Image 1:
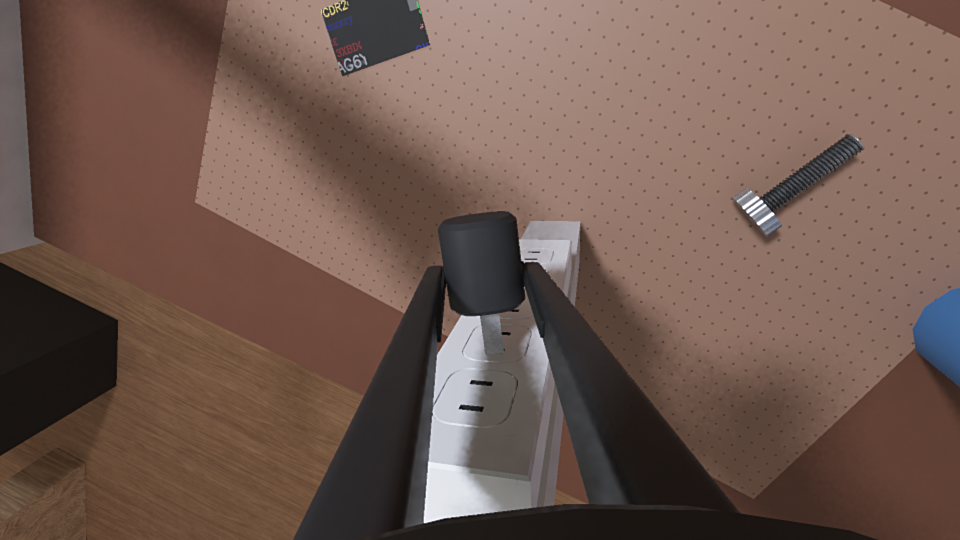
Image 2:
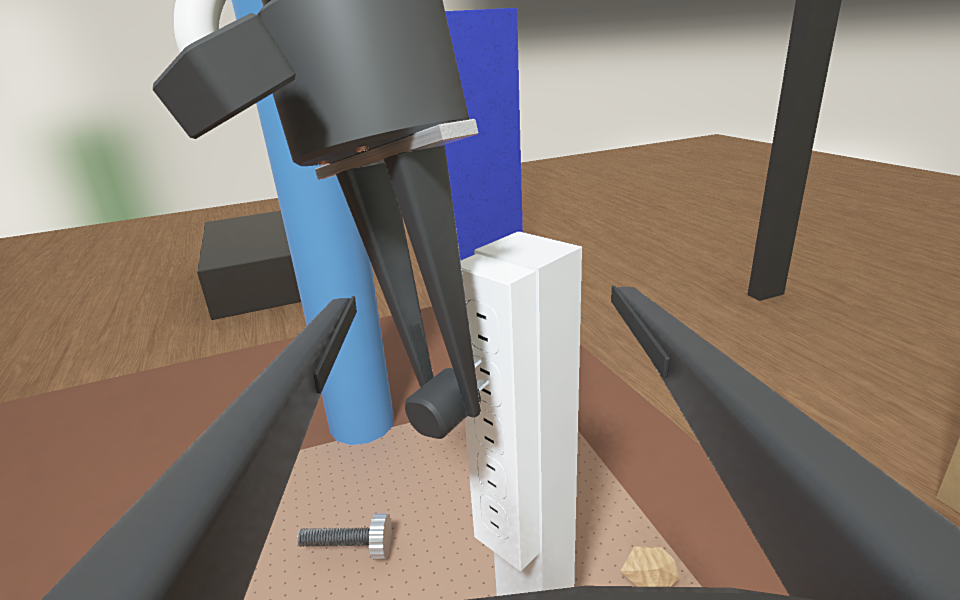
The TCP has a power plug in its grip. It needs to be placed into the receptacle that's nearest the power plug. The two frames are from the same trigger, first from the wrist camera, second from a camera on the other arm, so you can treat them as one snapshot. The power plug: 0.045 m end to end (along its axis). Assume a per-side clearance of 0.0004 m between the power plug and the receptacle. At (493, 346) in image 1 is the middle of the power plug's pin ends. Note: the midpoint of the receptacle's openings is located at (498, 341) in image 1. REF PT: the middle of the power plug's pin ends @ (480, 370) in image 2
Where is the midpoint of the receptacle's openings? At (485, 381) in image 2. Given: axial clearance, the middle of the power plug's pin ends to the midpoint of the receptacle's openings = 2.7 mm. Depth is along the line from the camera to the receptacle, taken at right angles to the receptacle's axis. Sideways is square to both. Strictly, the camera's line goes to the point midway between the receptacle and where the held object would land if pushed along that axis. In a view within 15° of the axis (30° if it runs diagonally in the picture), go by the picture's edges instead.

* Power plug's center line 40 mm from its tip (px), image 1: (478, 234)
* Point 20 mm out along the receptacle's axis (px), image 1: (495, 291)
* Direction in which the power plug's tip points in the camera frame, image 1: [0.13, 0.96, 0.25]
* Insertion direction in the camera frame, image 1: [0.05, 0.94, 0.34]
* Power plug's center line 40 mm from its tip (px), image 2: (430, 413)
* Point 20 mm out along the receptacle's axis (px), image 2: (458, 398)
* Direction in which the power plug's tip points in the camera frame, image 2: [0.61, -0.44, 0.66]
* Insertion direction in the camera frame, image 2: [0.69, -0.34, 0.63]
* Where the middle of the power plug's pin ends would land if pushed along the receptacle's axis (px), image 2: (484, 368)
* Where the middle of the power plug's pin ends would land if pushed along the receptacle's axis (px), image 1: (494, 352)
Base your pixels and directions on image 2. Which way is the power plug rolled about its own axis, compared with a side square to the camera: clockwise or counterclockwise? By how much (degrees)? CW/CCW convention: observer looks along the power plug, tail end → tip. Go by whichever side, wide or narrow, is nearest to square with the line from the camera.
Clockwise, 32°
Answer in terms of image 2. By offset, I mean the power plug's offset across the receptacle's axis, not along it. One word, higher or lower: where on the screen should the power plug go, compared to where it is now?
lower
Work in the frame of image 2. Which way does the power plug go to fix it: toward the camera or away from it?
Away from the camera, 5.4 mm.
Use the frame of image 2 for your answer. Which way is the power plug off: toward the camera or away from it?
Toward the camera, 5.4 mm.
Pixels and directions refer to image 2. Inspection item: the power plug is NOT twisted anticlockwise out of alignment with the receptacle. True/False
False
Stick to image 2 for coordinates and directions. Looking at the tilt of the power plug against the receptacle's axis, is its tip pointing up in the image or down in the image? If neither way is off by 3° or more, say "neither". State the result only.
Up
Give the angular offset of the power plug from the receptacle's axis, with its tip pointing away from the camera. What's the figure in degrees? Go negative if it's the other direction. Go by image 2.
1
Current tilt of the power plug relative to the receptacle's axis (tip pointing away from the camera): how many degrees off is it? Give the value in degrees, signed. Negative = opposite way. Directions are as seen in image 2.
1
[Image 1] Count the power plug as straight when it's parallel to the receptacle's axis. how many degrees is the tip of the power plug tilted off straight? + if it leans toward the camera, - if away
+6°
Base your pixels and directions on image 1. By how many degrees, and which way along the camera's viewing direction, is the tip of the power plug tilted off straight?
6° toward the camera
